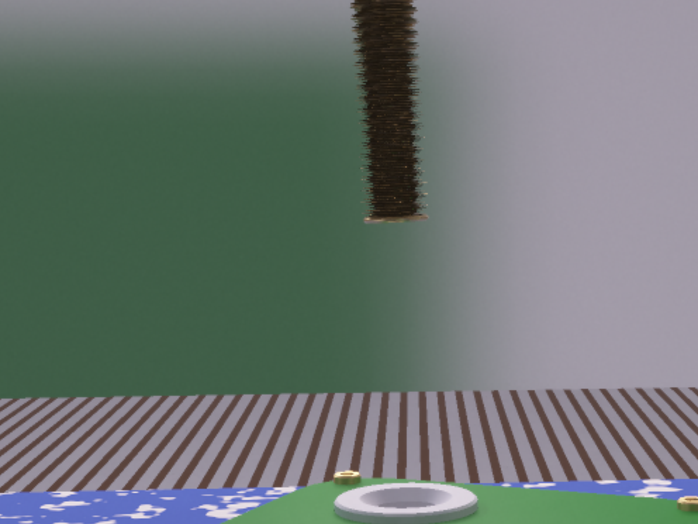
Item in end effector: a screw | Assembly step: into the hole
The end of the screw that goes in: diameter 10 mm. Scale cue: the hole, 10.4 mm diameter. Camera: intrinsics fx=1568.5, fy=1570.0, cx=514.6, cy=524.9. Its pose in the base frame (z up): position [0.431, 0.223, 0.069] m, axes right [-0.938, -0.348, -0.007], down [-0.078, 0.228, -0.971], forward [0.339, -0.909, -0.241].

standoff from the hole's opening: 40.3 mm
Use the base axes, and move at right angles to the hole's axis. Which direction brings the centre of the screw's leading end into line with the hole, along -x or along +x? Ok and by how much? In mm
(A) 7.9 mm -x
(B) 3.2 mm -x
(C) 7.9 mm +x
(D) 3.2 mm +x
B
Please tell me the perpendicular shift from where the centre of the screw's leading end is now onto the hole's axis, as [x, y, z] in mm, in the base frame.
[-3.2, 5.8, 0.0]
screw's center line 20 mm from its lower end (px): (388, 80)
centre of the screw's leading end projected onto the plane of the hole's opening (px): (402, 487)
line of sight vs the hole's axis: 77°
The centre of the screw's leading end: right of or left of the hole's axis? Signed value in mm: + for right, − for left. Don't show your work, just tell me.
-0.5
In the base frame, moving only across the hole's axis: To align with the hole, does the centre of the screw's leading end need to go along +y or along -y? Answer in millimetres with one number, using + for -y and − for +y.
-5.8
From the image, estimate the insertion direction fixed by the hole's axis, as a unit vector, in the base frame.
[0.00, 0.00, -1.00]
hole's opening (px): (406, 497)
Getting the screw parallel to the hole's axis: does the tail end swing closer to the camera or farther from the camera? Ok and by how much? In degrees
1° closer
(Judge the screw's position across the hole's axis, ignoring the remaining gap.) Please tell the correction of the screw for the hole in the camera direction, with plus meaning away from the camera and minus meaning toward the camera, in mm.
-6.7 mm
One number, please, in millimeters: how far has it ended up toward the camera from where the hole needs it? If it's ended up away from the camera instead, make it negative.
-6.7 mm
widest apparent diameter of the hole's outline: 69 px
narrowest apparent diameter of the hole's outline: 15 px
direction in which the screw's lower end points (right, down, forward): [0.04, 0.97, 0.23]
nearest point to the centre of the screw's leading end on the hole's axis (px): (399, 223)
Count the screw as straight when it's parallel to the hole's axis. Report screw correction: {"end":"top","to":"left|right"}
{"end":"top","to":"right"}
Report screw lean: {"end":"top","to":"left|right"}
{"end":"top","to":"left"}
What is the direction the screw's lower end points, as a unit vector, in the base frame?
[-0.04, 0.00, -1.00]
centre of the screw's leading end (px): (395, 221)
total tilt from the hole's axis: 2°
